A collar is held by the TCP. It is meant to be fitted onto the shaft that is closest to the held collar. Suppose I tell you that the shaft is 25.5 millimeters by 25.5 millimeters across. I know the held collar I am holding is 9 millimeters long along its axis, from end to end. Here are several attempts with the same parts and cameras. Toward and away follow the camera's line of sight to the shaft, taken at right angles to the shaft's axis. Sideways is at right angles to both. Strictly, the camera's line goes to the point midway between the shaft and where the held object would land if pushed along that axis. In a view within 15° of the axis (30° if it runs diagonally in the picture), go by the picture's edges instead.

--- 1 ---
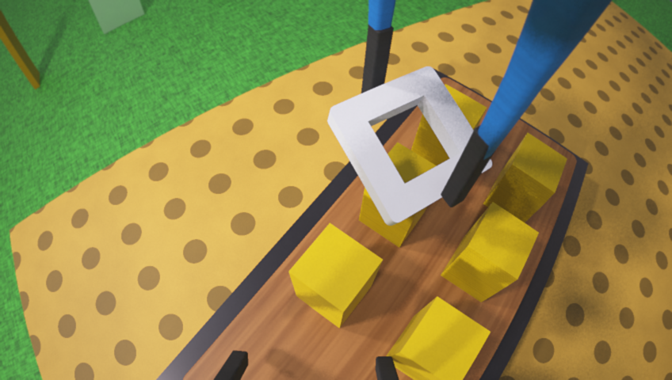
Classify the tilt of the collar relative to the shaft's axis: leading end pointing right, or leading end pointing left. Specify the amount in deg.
left, 11°

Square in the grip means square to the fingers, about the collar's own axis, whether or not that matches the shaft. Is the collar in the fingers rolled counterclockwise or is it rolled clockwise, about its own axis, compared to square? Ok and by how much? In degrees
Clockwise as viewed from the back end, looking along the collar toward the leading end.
clockwise, 1°

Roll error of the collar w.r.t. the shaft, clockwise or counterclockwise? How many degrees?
clockwise, 23°
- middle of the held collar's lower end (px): [408, 145]
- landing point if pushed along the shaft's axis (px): [399, 172]
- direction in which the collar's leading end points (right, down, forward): [-0.12, 0.22, 0.97]

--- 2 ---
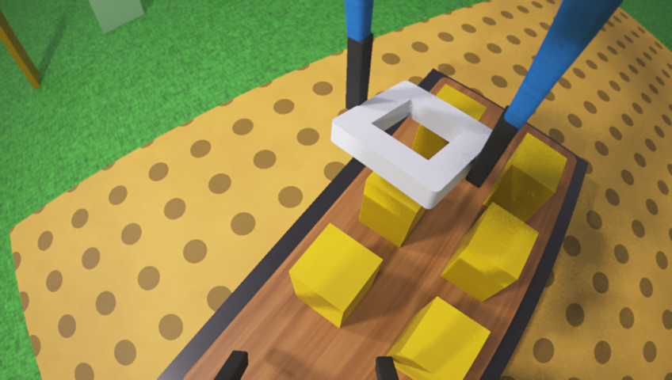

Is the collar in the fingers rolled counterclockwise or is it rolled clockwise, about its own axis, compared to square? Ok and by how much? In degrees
clockwise, 9°

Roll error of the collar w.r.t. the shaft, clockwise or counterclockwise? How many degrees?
clockwise, 8°
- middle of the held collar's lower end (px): [414, 144]
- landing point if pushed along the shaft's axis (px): [405, 171]
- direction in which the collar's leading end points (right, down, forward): [-0.07, 0.66, 0.74]

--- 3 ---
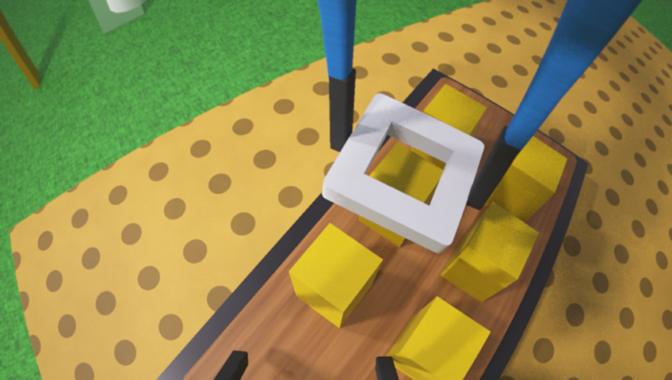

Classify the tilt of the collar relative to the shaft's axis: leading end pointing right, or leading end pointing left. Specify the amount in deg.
left, 5°

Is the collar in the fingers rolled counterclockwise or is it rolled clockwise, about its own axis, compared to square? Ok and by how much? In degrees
0°

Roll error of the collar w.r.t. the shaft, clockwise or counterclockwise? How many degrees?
counterclockwise, 10°
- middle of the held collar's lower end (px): [405, 173]
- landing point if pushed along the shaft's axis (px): [397, 196]
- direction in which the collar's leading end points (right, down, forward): [-0.09, 0.44, 0.89]

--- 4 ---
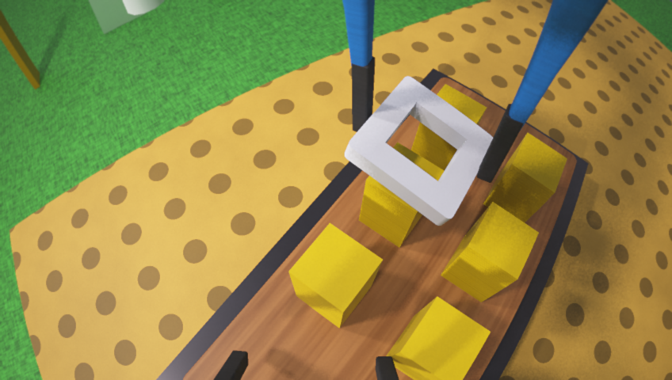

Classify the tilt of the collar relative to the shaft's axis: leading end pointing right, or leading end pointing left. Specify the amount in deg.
left, 11°

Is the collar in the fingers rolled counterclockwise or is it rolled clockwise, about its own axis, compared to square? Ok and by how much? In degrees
clockwise, 9°

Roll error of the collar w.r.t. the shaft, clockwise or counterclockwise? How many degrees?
counterclockwise, 2°
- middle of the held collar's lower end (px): [420, 151]
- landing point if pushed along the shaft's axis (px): [414, 166]
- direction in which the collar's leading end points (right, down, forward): [-0.18, 0.38, 0.91]
